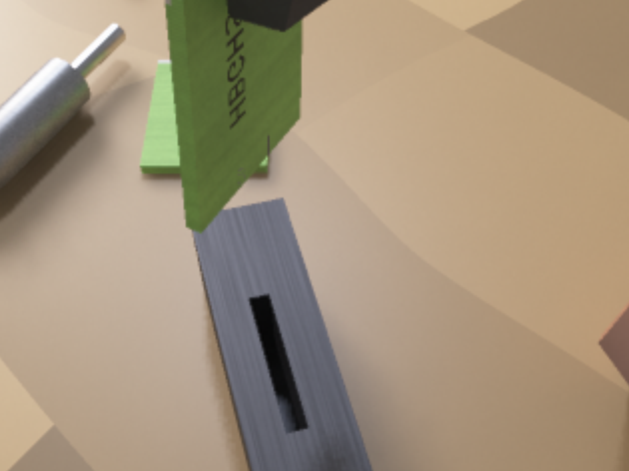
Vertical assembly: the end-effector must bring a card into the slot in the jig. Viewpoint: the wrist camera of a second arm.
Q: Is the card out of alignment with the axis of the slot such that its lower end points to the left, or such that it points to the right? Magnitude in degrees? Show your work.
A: Lower end at (246, 170)
20 mm back along its center line: (242, 35)
If it were straight, that would be at (228, 37)
The difference has a component of 14.3 px to the right
At about 9.25 px/mm, that's 14.3 / 9.25 = 1.5 mm
Its top leans asin(1.5 / 20) = 4° that way, so its lower end points to the left
So: Left, 4°
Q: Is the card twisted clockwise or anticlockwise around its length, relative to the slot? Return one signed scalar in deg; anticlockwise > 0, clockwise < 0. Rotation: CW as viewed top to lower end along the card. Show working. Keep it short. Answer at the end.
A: Across its lower end, its midline runs from (238, 167) to (253, 173)
Matched to the slot, that would run from (237, 171) to (254, 169)
So it's rolled about 42° clockwise
So: -42
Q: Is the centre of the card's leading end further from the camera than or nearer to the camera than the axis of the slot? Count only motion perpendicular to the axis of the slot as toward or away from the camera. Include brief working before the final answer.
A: Lower end at (246, 170), slot at (277, 360)
Gap along the axis ≈ 33.2 mm
Pushed straight in, it lands at (268, 332)
Its miss has a component of 28.4 px further from the camera
Scale that way ≈ 5.44 px/mm
Offset = 28.4 / 5.44 = 5.2 mm
So: Further
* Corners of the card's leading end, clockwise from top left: (286, 113), (300, 118), (201, 234), (186, 228)
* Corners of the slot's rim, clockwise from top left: (248, 298), (269, 293), (308, 428), (285, 433)
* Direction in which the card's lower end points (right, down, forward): [-0.09, 0.63, 0.78]
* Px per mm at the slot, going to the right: 6.9
